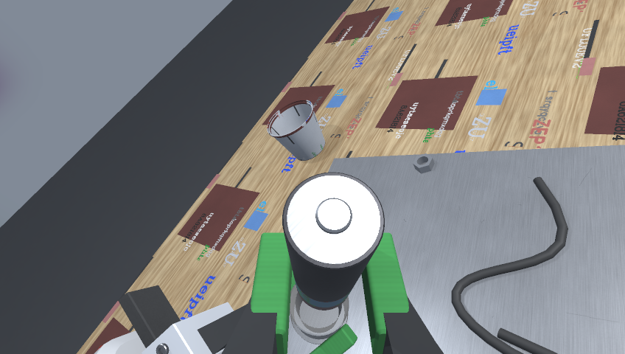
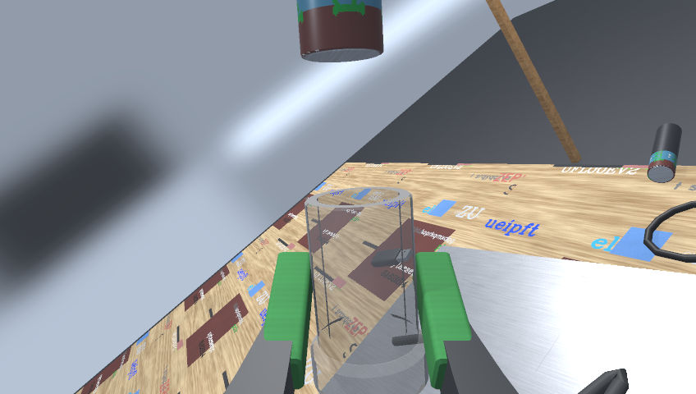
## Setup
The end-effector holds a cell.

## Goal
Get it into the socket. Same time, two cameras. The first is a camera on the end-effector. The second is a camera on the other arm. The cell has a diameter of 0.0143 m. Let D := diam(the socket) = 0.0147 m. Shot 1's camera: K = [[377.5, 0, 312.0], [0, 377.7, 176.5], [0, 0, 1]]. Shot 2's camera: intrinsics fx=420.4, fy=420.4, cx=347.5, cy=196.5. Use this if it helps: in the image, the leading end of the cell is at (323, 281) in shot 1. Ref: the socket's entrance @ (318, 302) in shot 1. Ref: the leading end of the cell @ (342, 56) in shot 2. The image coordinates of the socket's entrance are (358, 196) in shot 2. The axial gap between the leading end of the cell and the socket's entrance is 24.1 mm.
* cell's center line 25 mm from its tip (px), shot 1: (327, 259)
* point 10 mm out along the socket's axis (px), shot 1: (318, 298)
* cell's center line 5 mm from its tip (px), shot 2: (340, 26)
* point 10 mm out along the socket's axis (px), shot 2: (353, 139)
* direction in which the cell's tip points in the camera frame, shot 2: [0.06, 0.98, 0.17]
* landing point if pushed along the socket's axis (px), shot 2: (352, 193)
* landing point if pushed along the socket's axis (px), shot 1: (323, 295)
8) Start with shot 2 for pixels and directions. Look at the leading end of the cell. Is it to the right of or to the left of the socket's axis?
left
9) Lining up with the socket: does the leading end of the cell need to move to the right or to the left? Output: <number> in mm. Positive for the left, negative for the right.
-1
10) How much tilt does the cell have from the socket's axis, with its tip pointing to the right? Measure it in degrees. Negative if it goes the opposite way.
-1
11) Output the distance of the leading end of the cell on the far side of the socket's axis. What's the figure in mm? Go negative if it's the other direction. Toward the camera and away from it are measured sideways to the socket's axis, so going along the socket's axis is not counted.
3
